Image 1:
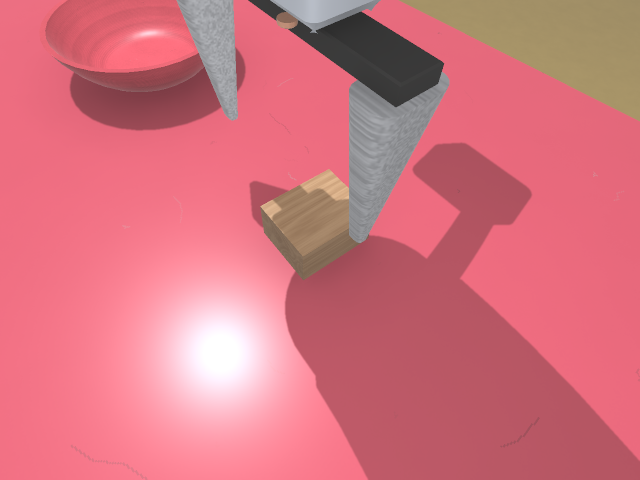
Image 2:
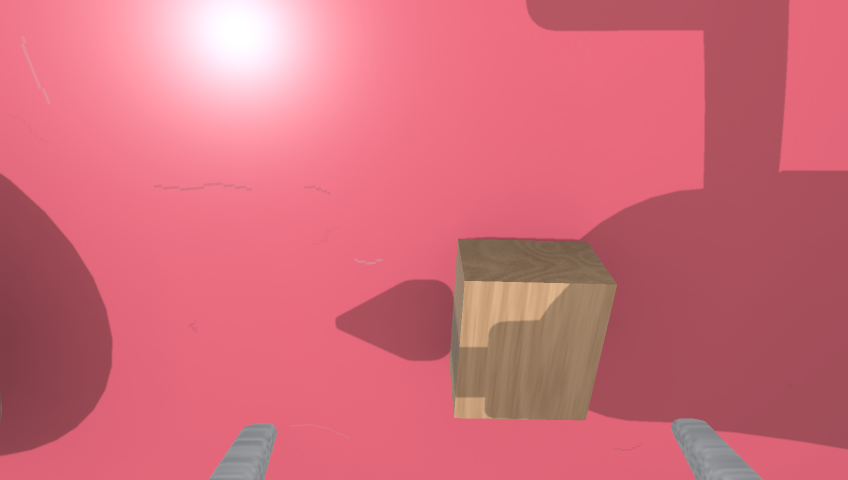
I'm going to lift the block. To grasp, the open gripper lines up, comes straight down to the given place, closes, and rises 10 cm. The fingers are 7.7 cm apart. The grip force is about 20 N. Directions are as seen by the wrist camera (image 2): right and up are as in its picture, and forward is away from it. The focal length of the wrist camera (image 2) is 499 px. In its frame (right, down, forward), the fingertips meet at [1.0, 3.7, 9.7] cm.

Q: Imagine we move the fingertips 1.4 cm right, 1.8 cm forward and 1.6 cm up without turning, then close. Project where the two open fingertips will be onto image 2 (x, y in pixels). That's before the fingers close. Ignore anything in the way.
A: [359, 331] and [693, 327]

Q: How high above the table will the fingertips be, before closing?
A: 1.3 cm

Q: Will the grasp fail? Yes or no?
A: No

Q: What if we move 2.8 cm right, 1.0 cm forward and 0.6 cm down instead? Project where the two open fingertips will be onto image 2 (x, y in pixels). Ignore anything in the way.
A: [422, 440] and [780, 435]

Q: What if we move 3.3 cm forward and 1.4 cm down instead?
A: [313, 435] and [609, 431]

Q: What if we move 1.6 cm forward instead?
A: [297, 403] and [638, 399]

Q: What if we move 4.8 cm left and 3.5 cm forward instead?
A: [133, 380] and [424, 376]

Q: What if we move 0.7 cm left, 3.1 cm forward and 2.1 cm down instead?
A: [286, 466] and [586, 463]
